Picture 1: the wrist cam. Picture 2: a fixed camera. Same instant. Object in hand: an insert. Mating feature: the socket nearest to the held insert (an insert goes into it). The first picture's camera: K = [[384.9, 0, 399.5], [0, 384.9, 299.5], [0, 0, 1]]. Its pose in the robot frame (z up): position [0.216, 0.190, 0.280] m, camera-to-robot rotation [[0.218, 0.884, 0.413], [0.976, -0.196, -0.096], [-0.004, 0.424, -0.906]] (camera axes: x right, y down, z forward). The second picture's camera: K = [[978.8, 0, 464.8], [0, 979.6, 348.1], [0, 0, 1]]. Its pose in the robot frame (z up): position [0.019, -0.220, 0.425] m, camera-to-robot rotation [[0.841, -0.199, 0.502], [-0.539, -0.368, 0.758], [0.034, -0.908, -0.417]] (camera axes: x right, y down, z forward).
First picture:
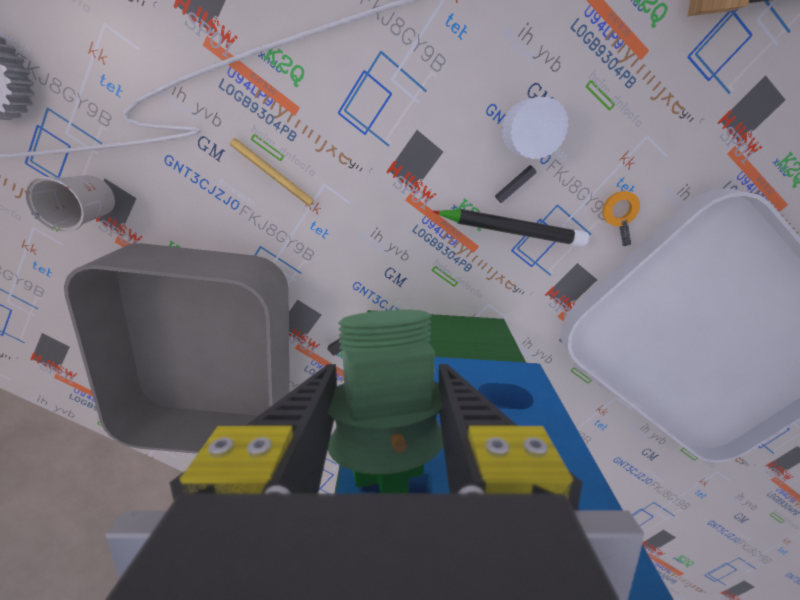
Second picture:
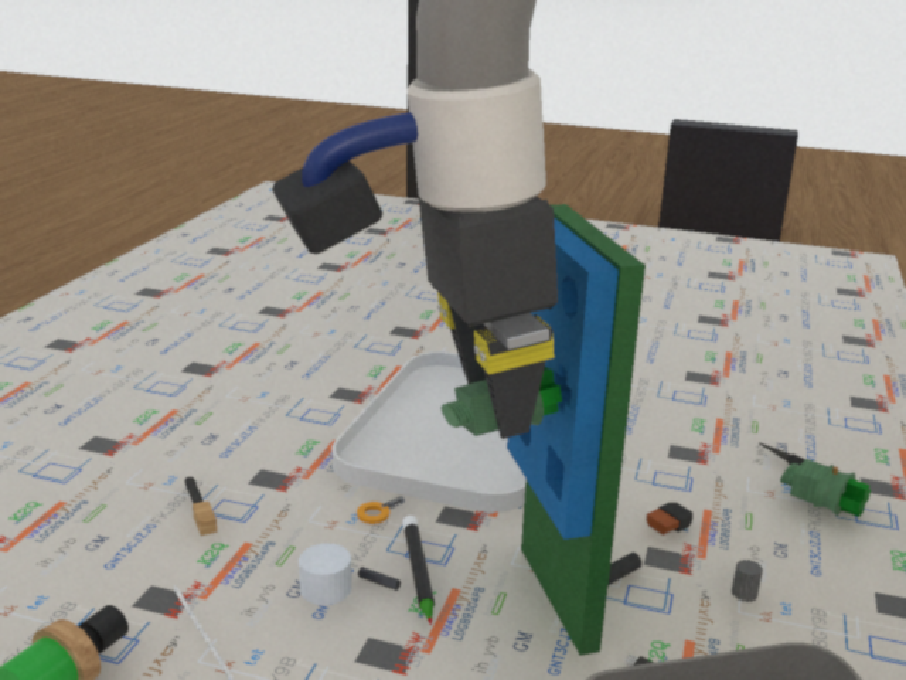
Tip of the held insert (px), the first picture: (387, 472)
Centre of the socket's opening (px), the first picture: (396, 480)
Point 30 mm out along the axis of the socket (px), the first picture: (401, 420)
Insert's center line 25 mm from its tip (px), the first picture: (387, 414)
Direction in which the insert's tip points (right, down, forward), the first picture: [0.00, 0.95, 0.31]
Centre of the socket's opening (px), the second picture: (561, 388)
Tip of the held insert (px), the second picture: (552, 388)
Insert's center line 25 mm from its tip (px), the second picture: (511, 399)
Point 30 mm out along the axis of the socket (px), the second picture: (511, 393)
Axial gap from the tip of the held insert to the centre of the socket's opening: 7.0 mm
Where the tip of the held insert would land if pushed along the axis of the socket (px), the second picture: (564, 387)
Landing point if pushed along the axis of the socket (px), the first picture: (386, 486)

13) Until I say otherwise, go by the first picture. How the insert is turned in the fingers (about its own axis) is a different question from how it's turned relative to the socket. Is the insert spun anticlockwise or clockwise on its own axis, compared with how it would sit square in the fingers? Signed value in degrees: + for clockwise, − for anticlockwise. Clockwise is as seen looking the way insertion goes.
-14

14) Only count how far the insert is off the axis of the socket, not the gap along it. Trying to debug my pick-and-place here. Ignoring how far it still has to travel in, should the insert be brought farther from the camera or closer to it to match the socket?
Farther

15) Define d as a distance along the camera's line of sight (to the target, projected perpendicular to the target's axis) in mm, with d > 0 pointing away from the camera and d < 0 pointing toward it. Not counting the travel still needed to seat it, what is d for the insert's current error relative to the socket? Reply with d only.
-2.7

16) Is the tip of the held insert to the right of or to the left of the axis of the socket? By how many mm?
3.5 mm left

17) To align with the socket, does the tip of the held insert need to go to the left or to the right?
Right

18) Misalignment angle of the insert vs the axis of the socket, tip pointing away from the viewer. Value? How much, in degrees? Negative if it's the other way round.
-7

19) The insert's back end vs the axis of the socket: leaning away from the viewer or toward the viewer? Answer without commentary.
Away

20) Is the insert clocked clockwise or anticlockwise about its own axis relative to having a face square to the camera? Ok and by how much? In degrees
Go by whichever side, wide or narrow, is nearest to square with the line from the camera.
12° anticlockwise

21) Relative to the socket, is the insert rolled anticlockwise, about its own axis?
Yes

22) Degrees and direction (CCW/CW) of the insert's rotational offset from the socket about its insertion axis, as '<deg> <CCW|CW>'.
14 CCW

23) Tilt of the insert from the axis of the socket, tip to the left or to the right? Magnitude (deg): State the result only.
4° right

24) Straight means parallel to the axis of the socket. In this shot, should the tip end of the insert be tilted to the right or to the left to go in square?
It should be tilted to the left.

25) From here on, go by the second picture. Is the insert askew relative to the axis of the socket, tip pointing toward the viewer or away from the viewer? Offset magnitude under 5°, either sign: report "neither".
neither
